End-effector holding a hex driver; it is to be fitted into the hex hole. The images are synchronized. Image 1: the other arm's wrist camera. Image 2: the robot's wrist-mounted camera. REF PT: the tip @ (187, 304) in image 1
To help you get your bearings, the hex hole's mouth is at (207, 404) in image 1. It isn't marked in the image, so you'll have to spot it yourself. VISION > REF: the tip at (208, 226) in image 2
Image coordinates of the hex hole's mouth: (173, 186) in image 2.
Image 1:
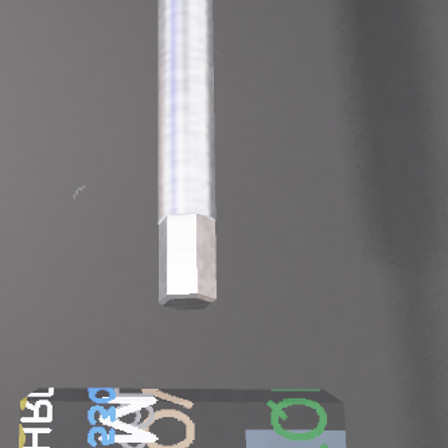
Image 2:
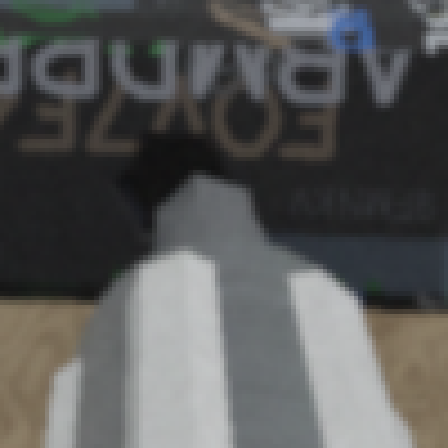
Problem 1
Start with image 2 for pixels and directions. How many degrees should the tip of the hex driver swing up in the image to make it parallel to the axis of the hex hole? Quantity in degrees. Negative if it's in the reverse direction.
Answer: 0

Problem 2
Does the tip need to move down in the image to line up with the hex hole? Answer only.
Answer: no

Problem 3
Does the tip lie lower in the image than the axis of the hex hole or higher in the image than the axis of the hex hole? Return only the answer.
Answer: lower

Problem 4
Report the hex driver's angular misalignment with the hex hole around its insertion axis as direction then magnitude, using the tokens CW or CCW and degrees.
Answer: CW 14

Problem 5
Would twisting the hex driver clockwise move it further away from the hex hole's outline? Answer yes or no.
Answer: Yes

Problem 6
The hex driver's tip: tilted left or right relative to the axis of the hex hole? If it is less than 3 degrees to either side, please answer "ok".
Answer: ok
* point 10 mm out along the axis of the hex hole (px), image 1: (206, 318)
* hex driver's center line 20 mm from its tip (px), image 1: (186, 145)
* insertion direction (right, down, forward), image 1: [-0.01, 0.96, -0.28]
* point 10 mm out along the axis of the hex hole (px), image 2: (174, 210)
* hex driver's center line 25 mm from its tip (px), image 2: (215, 301)
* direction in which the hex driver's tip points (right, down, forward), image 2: [-0.02, -0.01, 1.00]
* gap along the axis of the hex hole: 12 mm
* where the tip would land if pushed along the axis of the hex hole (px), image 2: (205, 196)
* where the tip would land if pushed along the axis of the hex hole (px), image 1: (188, 405)
